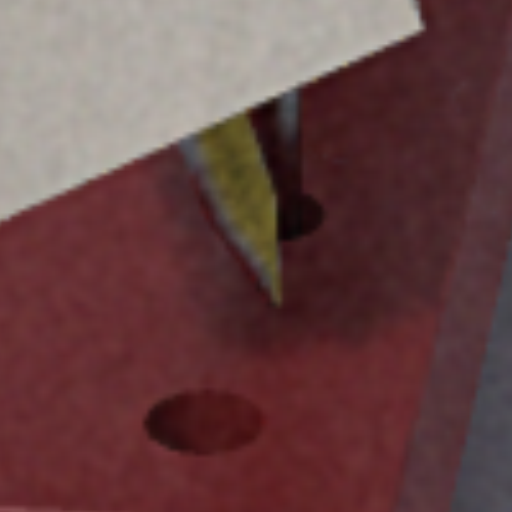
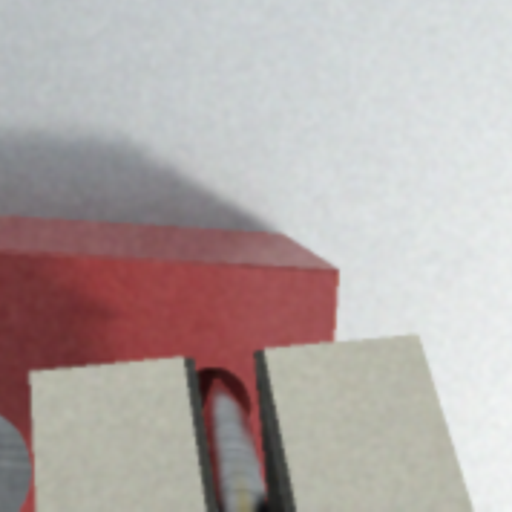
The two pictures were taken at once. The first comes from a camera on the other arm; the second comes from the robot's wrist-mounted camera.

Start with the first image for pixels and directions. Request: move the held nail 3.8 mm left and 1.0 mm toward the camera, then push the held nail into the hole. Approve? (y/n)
No. Tilt the held nail's tail end 18° right and 11° toward the camera, pivoting on its tip. Then make that move, and push it straight in.
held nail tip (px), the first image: (275, 304)
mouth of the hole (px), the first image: (204, 422)
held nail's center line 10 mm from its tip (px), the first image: (212, 130)
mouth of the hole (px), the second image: (211, 408)
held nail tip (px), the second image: (216, 381)
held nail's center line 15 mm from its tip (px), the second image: (239, 510)
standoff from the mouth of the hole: 6.6 mm
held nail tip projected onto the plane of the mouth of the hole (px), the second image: (194, 359)
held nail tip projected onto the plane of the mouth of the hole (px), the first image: (277, 410)

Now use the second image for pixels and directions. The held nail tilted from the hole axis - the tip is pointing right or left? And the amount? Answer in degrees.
right, 9°

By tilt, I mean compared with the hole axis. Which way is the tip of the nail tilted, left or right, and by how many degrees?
Right, 9 degrees
